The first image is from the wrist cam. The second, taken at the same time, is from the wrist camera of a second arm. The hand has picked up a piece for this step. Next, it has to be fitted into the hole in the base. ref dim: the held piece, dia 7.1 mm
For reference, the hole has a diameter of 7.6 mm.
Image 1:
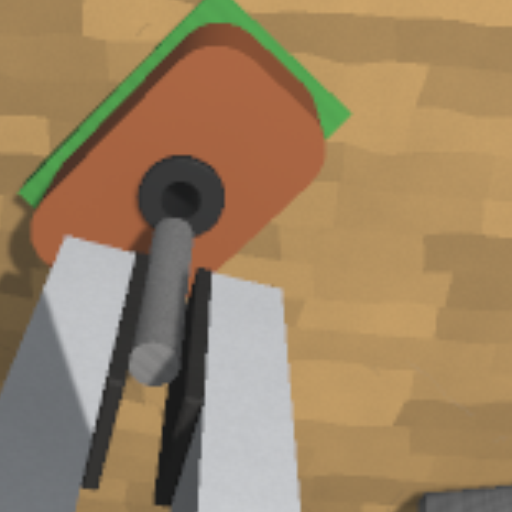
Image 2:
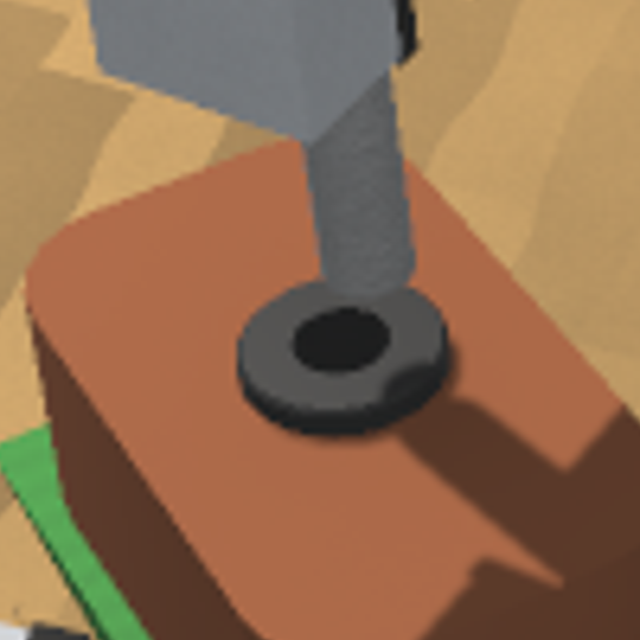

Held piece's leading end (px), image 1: (173, 235)
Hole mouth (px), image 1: (180, 200)
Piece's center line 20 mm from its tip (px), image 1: (165, 286)
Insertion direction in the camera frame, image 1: [0.00, -0.24, 0.97]
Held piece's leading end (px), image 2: (368, 267)
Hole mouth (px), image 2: (341, 340)
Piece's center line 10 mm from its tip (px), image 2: (353, 159)
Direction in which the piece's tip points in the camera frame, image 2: [0.10, 0.84, 0.53]
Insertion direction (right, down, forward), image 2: [0.09, 0.84, 0.54]
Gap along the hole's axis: 8 mm
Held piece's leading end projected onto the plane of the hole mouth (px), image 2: (379, 354)
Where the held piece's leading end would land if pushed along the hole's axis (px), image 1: (176, 217)

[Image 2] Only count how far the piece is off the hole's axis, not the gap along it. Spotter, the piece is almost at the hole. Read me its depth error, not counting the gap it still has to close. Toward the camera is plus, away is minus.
+2 mm

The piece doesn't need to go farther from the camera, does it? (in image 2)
Yes, it does.

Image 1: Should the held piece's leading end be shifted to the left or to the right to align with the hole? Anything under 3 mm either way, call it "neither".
neither
